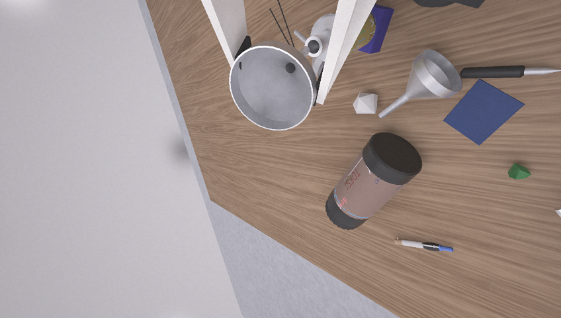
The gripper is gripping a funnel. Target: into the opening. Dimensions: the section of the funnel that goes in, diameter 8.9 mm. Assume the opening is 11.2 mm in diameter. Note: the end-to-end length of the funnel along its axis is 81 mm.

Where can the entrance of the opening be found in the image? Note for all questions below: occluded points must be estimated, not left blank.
(313, 46)

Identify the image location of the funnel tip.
(305, 50)

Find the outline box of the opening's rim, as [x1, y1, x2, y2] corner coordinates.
[307, 39, 319, 53]

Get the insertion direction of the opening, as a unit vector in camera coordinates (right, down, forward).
[0.54, -0.48, 0.69]

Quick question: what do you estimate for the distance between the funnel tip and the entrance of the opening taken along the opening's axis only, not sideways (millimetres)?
14.2 mm

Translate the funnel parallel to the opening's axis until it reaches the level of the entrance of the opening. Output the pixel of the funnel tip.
(313, 47)

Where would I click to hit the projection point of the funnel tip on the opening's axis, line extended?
(305, 50)

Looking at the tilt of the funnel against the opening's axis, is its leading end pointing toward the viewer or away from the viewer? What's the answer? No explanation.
Away

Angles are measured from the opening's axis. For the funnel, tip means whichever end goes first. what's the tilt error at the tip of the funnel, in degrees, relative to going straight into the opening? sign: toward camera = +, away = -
-11°

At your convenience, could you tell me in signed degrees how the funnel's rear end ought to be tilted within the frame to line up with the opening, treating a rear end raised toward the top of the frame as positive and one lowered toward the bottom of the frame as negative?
+9°

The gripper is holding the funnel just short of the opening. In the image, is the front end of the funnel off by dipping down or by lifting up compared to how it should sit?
up

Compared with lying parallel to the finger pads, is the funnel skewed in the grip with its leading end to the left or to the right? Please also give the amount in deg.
0°

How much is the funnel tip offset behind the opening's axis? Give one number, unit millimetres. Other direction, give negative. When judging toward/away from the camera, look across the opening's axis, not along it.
0.1
